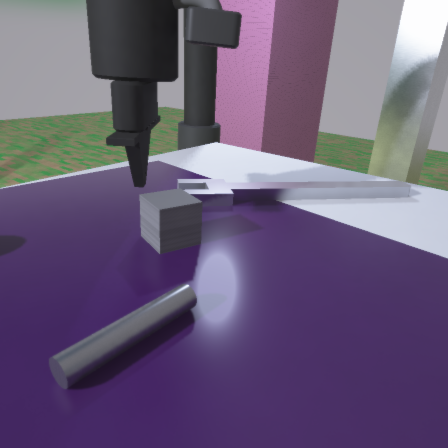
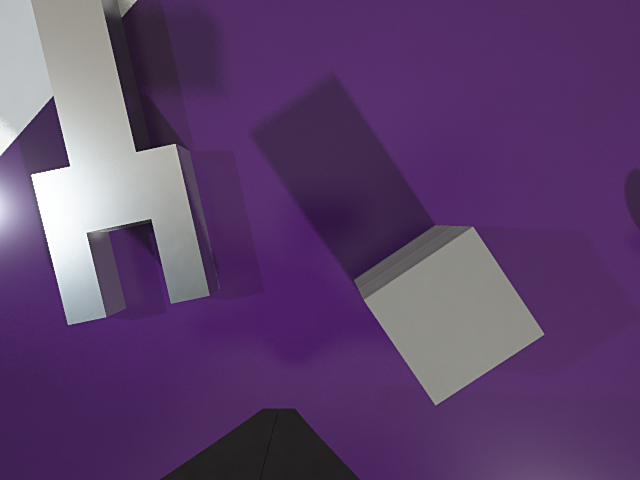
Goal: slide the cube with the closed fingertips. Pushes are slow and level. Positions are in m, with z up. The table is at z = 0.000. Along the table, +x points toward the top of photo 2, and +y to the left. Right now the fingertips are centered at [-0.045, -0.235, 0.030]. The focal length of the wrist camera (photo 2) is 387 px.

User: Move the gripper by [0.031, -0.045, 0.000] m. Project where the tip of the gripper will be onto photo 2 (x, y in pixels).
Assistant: [420, 326]

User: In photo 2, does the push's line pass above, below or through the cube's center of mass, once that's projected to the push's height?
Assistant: Through it

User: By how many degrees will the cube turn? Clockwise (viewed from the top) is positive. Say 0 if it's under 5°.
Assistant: 0
